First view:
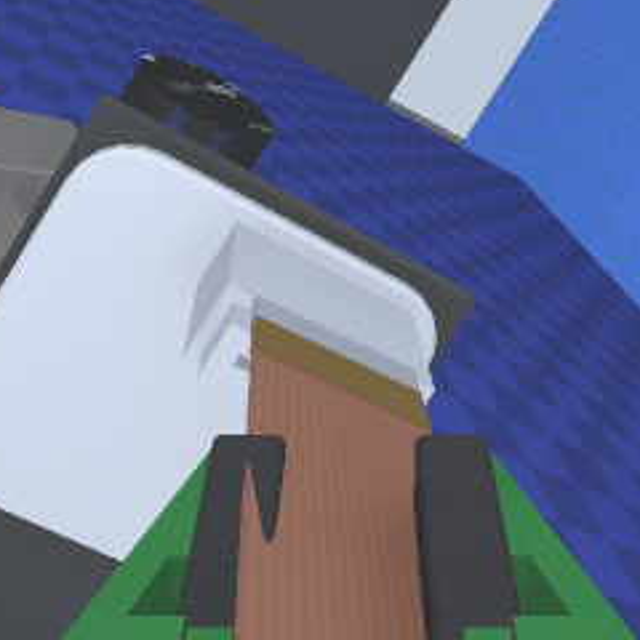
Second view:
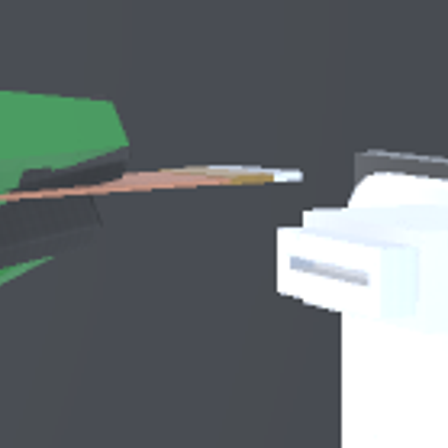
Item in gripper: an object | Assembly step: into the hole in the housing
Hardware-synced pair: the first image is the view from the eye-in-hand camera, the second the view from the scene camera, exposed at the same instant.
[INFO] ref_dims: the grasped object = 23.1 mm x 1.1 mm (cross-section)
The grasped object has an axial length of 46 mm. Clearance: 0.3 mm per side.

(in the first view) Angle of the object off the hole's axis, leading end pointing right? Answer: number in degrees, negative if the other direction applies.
0
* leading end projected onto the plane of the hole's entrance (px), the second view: (309, 169)
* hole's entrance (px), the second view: (326, 271)
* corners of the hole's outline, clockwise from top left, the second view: (287, 256), (367, 274), (367, 287), (287, 268)
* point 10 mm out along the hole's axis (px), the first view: (315, 455)
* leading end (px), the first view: (335, 336)
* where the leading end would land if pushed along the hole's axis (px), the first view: (332, 305)
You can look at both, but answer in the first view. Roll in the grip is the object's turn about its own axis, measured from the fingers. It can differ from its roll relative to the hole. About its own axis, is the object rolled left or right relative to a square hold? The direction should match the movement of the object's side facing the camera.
right
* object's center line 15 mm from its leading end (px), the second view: (157, 179)
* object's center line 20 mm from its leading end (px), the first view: (351, 465)
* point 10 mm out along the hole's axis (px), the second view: (256, 276)
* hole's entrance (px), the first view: (312, 398)
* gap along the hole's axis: 7 mm
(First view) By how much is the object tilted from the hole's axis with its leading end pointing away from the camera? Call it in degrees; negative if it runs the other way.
-1
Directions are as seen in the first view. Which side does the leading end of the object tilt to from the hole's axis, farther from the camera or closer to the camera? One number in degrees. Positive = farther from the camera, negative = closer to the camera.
-1
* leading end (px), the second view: (262, 172)
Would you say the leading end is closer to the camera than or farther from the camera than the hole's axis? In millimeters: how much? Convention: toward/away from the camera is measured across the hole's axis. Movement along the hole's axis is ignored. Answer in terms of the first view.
13 mm closer
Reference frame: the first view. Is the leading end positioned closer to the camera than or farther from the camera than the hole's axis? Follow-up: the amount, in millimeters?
13 mm closer
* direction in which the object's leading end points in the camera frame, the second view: [0.95, -0.09, 0.29]
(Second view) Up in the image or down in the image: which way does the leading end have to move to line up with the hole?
down
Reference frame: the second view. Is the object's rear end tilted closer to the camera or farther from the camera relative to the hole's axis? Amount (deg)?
1 deg closer
